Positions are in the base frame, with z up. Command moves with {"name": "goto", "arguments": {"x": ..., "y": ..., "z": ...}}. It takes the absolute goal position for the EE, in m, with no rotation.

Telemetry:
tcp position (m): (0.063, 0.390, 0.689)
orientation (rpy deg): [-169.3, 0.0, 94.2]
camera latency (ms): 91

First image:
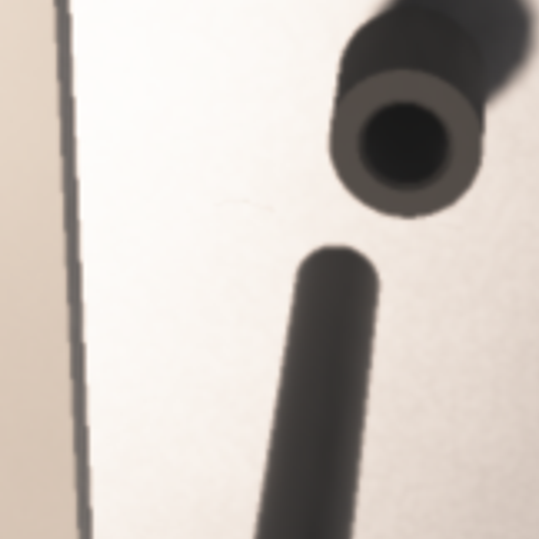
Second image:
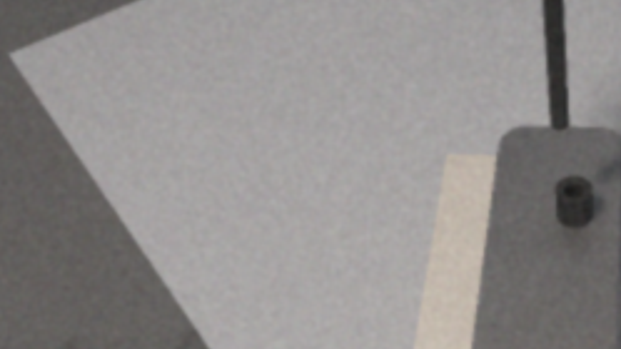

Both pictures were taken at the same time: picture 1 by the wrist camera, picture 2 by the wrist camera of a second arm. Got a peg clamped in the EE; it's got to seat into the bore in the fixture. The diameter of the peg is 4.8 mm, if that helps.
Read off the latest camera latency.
91 ms
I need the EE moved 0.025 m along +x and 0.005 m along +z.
{"name": "goto", "arguments": {"x": 0.088, "y": 0.390, "z": 0.694}}
